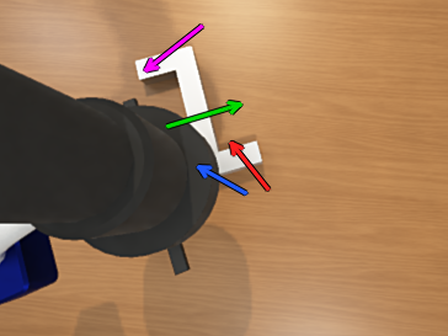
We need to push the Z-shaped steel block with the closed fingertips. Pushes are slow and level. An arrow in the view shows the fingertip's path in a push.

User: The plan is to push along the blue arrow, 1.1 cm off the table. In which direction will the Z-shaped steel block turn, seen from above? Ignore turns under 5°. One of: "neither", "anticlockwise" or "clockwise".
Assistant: clockwise
